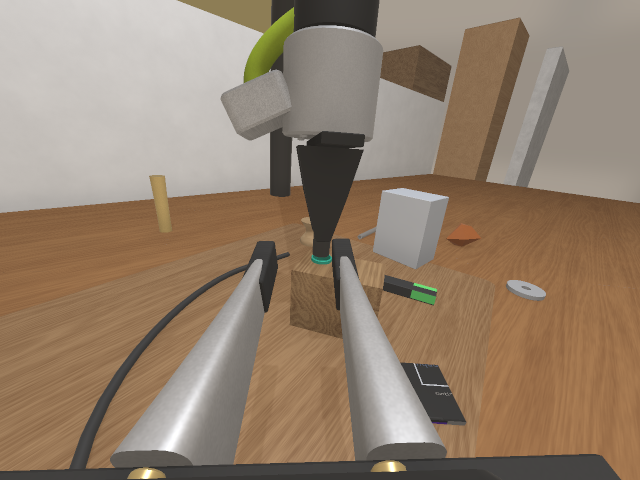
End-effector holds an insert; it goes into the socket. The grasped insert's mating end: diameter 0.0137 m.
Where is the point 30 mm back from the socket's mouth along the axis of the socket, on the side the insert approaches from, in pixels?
[324, 221]
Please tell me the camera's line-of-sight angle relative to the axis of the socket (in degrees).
65 deg
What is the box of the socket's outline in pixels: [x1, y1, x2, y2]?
[312, 253, 330, 260]
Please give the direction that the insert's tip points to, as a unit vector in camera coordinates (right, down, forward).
[-0.07, 0.89, 0.46]
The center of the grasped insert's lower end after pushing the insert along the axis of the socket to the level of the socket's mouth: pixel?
[320, 256]
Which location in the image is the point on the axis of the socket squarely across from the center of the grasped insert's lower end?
[321, 253]
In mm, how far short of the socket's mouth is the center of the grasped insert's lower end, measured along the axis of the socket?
2.8 mm
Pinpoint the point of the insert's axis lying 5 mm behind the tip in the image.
[321, 247]
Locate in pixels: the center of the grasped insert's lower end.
[320, 253]
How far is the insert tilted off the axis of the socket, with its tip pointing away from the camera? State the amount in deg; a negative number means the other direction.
6
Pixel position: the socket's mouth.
[321, 256]
